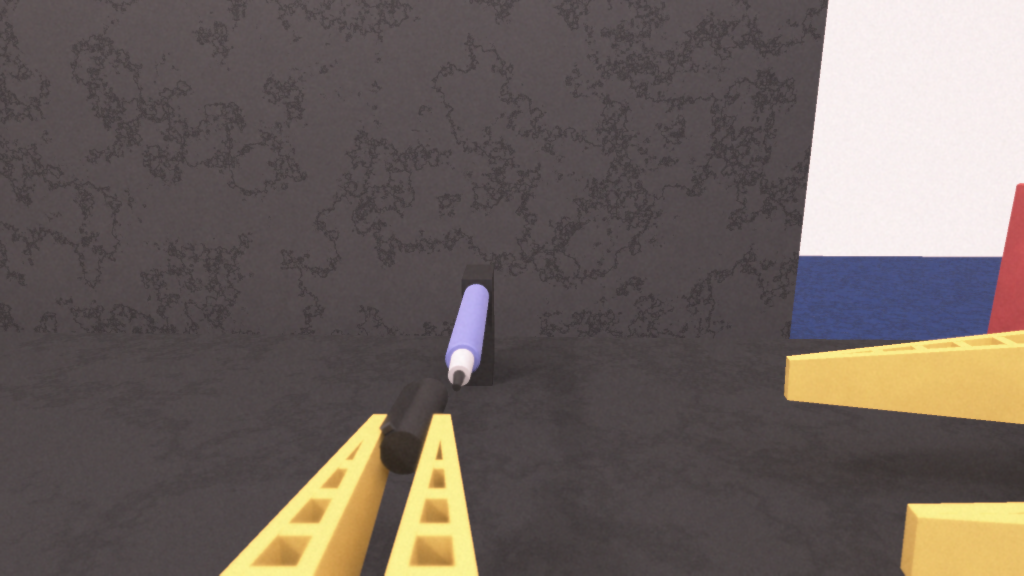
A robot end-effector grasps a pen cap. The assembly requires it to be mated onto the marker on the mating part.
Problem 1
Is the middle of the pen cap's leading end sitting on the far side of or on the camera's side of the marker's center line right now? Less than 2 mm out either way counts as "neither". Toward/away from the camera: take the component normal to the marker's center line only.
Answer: Far side

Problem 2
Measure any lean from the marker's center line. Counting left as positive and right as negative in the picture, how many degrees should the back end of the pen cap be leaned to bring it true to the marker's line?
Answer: -3.1°

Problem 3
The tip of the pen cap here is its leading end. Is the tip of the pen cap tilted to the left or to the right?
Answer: The tip is tilted to the right.

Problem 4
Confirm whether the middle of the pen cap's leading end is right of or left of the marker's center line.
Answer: Left

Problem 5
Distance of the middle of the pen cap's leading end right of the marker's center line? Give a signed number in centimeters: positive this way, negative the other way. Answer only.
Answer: -0.73

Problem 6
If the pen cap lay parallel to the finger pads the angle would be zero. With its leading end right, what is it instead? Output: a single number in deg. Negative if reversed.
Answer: 2.6

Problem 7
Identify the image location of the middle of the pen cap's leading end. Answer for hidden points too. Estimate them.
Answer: [429, 395]

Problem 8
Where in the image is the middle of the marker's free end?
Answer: [456, 387]

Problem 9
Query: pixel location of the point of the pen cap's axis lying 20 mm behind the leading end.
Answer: [417, 421]

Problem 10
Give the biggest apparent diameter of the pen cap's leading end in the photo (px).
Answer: 38

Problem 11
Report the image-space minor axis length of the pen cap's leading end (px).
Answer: 35

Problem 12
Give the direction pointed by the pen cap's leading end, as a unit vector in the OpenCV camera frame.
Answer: [0.05, -0.21, 0.98]

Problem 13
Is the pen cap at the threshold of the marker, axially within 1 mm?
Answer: No

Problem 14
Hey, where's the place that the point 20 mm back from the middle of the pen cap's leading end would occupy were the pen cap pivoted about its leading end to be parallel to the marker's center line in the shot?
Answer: [420, 424]

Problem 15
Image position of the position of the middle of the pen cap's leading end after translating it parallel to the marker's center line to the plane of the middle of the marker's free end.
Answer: [431, 391]
